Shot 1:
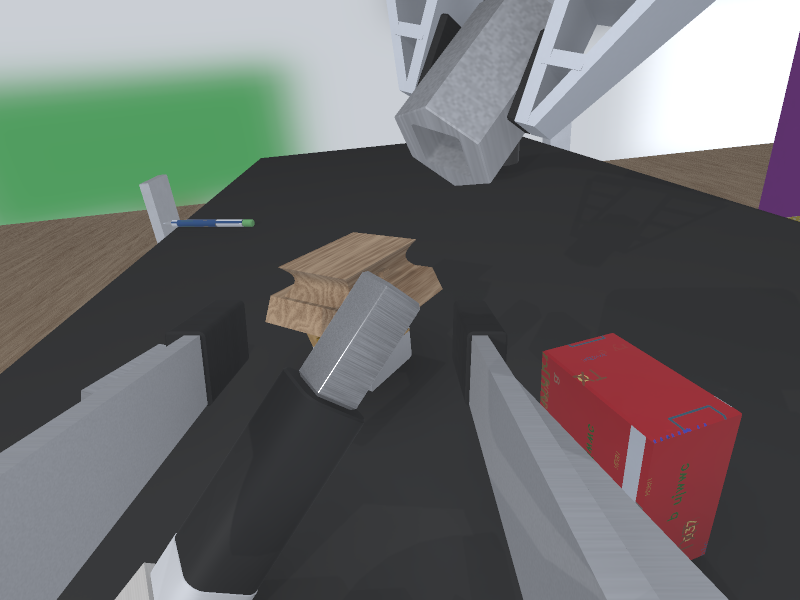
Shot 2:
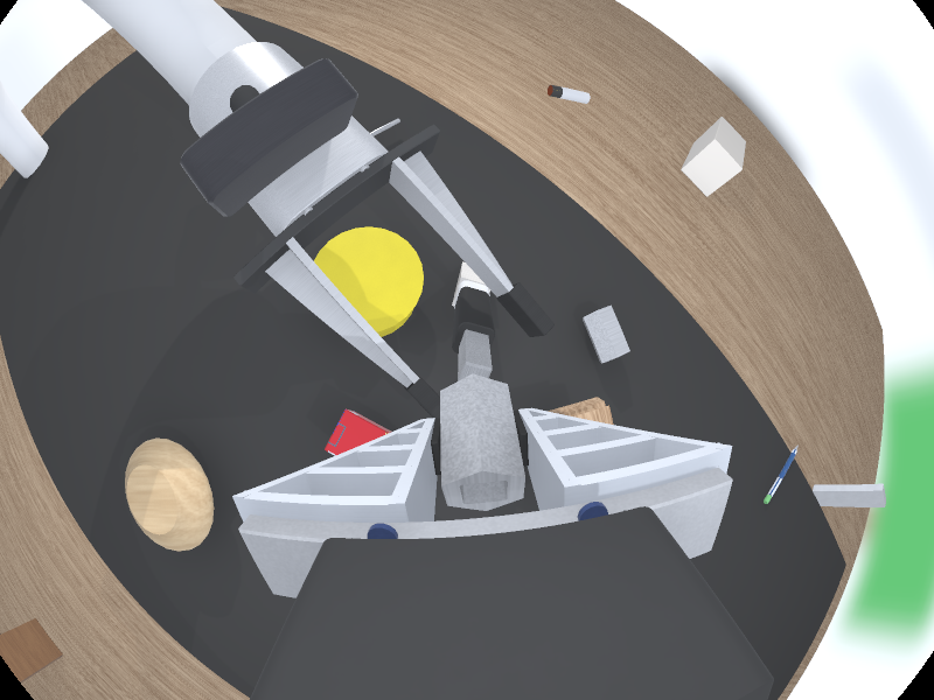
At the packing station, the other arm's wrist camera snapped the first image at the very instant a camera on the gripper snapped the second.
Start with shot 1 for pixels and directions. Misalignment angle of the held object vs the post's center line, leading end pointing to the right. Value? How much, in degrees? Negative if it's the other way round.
-2
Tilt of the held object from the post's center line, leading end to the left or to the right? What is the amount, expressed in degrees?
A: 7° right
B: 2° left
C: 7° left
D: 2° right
B
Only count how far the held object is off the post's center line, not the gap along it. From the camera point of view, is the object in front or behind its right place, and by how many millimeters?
In front, 10.9 mm
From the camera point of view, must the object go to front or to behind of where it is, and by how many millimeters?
To behind, 10.9 mm
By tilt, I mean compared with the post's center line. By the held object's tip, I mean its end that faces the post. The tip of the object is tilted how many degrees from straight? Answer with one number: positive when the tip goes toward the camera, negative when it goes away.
+8°
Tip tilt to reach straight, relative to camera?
8° away from the camera.
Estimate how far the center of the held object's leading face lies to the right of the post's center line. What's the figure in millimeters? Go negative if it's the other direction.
-7.8
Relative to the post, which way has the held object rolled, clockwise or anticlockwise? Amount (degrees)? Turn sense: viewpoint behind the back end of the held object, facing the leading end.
22° anticlockwise
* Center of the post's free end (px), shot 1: (393, 287)
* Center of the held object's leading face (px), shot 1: (441, 151)
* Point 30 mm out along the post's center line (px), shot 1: (458, 185)
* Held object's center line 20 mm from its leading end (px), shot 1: (488, 85)
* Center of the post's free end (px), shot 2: (474, 377)
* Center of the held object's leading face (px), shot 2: (475, 399)
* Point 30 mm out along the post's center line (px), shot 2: (476, 424)
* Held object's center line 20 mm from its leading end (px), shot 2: (479, 447)
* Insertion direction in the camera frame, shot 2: [0.00, -0.51, 0.86]
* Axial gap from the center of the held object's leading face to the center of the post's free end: 31.3 mm
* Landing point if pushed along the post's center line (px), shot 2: (473, 352)
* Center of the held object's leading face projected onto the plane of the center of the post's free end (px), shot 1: (366, 267)
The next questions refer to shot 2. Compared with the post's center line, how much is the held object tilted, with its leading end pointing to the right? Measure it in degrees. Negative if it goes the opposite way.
-3
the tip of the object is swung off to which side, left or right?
left
